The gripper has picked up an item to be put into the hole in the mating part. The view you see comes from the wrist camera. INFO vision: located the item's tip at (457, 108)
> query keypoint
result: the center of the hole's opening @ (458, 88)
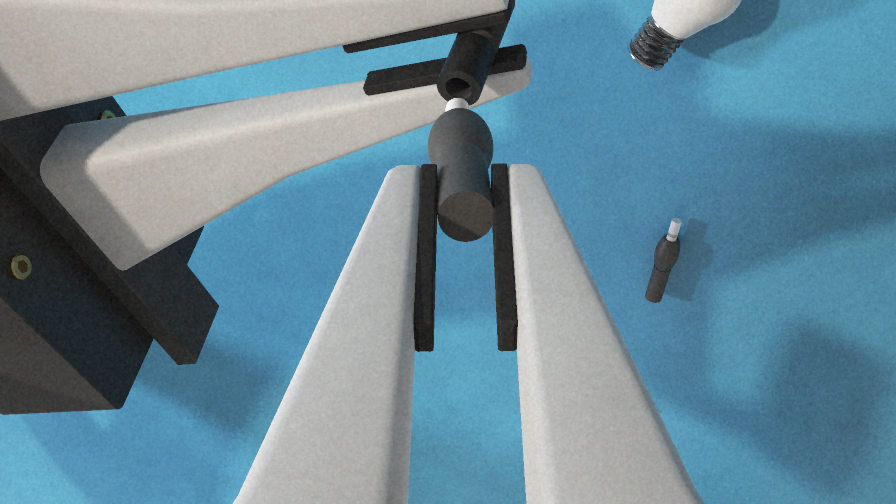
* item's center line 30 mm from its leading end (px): (464, 192)
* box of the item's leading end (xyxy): [445, 97, 469, 119]
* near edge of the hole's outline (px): (462, 79)
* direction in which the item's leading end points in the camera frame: [-0.02, -0.48, 0.88]
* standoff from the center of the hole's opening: 1.9 mm
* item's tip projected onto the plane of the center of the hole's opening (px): (460, 100)
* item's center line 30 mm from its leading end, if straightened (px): (396, 259)

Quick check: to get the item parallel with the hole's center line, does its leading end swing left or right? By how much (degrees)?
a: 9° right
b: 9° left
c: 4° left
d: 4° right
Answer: a

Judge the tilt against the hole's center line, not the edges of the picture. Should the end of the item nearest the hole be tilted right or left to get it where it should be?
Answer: right

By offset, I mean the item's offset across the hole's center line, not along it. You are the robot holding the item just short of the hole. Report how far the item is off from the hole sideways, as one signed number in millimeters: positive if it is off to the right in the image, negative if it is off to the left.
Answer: +1.0 mm

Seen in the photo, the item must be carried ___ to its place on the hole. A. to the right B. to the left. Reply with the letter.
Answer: B

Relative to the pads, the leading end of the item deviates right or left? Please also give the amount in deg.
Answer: left, 2°

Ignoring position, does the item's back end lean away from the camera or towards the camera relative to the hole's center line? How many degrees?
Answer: towards, 27°

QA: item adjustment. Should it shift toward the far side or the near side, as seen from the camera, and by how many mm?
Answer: Near side, 2.1 mm
